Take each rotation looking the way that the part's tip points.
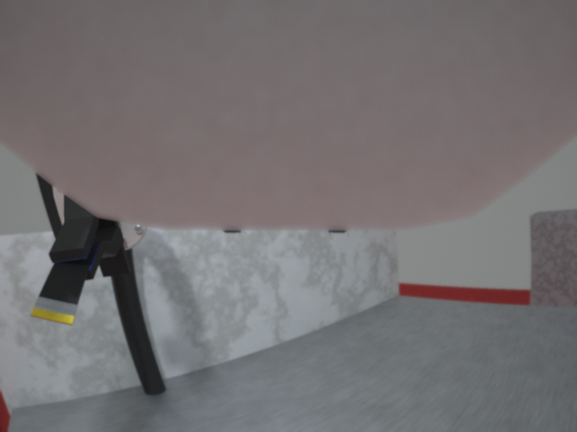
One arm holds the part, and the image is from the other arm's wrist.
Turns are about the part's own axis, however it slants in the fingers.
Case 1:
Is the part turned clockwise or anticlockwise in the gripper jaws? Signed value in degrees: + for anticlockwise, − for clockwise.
22
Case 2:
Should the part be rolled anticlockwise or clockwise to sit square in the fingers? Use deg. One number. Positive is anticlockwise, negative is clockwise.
-22
